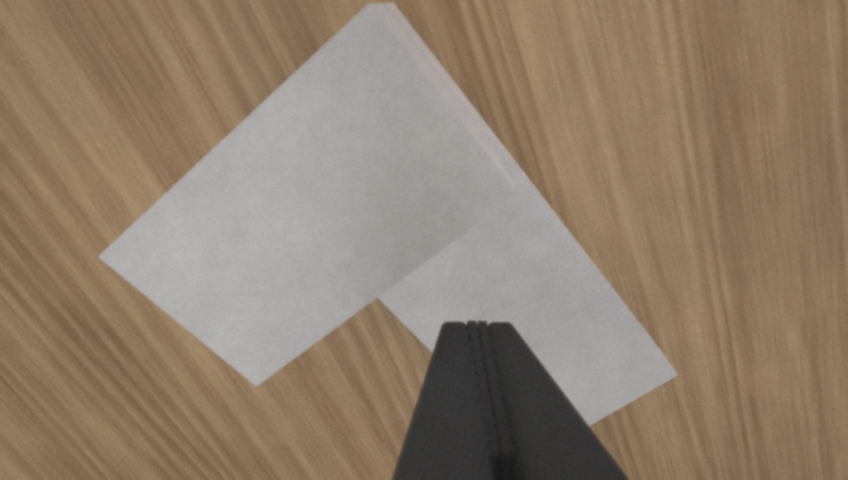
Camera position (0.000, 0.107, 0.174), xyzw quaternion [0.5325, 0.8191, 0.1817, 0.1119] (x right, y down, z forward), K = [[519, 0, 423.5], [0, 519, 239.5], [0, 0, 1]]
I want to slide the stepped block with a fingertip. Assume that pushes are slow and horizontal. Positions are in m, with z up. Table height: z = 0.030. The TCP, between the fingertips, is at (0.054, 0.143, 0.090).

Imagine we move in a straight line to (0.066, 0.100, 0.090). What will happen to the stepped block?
It slides, and turns clockwise by about 10° (seen from above).

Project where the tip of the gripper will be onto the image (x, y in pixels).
(251, 328)

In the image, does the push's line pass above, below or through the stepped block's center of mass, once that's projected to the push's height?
Below it
